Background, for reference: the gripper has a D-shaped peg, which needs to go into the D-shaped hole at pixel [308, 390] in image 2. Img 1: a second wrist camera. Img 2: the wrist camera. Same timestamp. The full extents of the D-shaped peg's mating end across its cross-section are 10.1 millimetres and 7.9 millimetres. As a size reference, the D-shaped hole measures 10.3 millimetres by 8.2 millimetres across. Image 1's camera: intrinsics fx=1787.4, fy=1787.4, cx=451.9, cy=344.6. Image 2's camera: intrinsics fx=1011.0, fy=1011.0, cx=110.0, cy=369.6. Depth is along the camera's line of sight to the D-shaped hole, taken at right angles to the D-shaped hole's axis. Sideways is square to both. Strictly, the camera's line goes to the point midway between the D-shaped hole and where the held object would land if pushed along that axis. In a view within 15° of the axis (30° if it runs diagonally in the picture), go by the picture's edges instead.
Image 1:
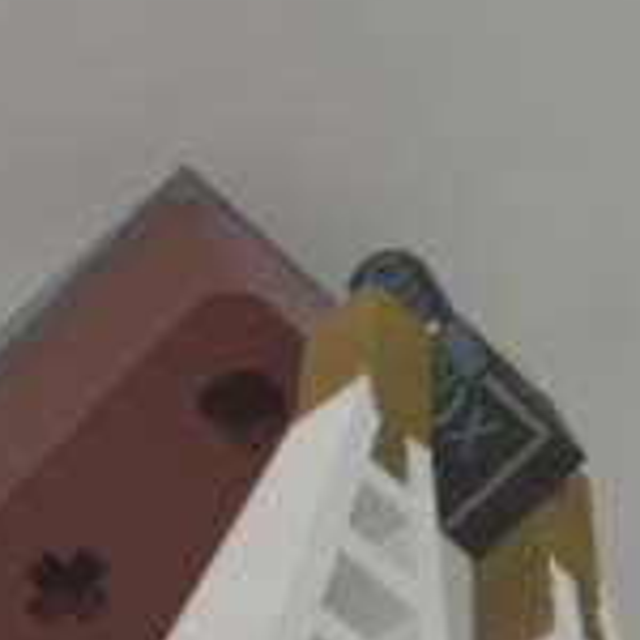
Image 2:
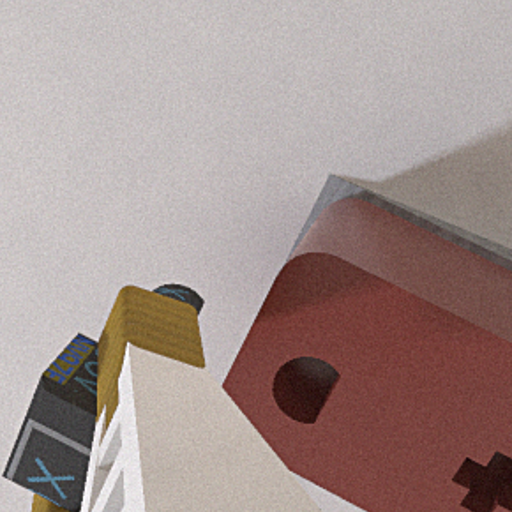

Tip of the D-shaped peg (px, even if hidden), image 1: (389, 291)
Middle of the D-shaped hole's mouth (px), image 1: (241, 412)
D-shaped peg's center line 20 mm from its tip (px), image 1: (427, 363)
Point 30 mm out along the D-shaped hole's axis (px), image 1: (293, 537)
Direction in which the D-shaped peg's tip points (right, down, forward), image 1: [-0.22, -0.39, 0.89]
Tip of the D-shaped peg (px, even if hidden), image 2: (176, 316)
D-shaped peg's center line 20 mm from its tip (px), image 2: (137, 371)
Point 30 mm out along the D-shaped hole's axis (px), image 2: (265, 487)
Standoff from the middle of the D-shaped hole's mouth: 1.7 mm
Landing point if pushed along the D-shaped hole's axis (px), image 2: (179, 312)
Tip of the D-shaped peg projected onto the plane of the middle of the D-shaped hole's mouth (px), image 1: (386, 285)

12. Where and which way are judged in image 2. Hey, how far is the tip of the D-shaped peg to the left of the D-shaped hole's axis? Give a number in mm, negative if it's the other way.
19.2

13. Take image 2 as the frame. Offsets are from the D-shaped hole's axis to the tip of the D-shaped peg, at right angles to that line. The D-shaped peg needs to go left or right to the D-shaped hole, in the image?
Right

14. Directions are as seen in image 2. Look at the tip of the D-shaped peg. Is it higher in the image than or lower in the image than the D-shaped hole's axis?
Higher

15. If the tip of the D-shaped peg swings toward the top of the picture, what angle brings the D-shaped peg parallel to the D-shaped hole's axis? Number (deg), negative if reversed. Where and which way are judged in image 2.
-2

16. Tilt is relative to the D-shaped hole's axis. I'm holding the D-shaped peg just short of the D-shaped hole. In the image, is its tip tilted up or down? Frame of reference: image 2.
Up

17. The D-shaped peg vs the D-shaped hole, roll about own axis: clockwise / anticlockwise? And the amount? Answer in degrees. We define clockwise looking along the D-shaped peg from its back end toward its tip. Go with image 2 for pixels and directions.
0°

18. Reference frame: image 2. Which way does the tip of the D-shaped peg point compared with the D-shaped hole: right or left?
Left

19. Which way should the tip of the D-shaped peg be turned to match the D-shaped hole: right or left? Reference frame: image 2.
Right

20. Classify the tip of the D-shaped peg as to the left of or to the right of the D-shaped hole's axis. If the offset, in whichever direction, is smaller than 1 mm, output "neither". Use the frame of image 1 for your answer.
Right

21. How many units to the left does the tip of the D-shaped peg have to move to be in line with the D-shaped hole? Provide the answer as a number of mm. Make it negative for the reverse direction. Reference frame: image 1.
20.8
